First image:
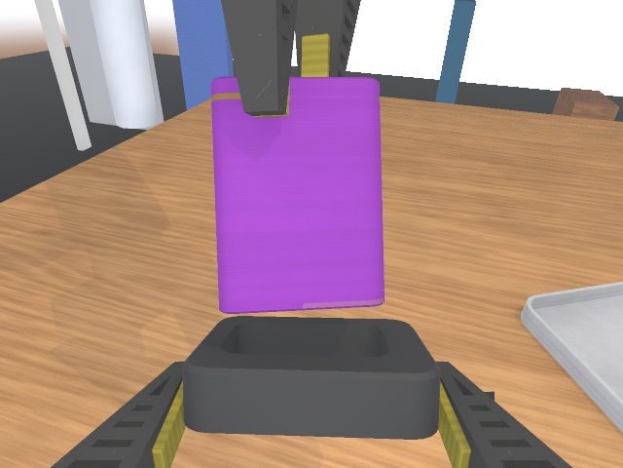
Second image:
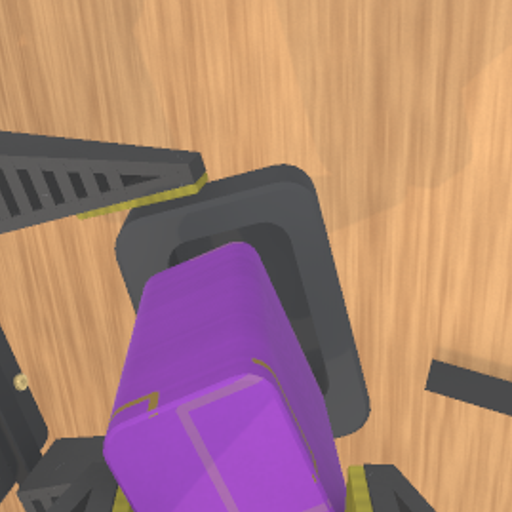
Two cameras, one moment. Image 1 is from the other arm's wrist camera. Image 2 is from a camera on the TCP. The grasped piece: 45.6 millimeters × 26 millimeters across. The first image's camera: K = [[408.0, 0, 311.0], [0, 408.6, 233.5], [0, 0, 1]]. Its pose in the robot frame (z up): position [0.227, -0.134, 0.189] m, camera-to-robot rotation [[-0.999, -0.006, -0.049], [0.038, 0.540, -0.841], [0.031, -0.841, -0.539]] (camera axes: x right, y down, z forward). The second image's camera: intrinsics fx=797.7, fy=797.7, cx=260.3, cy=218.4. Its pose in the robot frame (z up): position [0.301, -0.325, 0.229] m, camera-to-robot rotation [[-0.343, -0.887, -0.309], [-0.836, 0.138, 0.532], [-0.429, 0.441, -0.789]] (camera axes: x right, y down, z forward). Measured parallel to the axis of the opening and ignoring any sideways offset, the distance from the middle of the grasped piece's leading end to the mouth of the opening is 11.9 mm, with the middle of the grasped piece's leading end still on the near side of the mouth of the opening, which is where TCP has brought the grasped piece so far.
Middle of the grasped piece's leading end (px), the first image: [301, 301]
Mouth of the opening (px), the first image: [306, 337]
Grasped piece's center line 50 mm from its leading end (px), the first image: [295, 130]
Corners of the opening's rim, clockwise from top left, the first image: [238, 321], [379, 324], [392, 357], [215, 353]
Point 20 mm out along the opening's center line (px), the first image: [306, 272]
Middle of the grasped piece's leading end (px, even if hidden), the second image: [236, 348]
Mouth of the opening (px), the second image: [250, 326]
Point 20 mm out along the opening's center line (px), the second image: [250, 369]
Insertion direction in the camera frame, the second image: [-0.01, -0.33, 0.95]
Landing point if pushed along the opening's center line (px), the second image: [237, 323]
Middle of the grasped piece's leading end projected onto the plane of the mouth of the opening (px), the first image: [300, 340]

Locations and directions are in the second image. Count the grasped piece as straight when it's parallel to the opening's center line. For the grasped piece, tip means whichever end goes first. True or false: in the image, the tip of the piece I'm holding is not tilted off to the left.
False

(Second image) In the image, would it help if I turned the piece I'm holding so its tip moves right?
Yes

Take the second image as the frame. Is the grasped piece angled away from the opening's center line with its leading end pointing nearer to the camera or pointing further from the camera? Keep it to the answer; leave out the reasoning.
Further

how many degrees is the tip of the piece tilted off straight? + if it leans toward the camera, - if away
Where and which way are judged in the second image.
-3.2°

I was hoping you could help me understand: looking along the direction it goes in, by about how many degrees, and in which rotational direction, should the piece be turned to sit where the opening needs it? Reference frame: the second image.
8.1° clockwise

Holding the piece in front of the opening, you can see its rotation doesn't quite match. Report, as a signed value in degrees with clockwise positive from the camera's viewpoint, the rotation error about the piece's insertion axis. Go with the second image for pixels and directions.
-8.1 degrees

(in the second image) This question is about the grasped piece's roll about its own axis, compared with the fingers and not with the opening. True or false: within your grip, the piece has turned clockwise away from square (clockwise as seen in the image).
False

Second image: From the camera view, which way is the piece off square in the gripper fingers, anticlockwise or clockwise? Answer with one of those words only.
anticlockwise
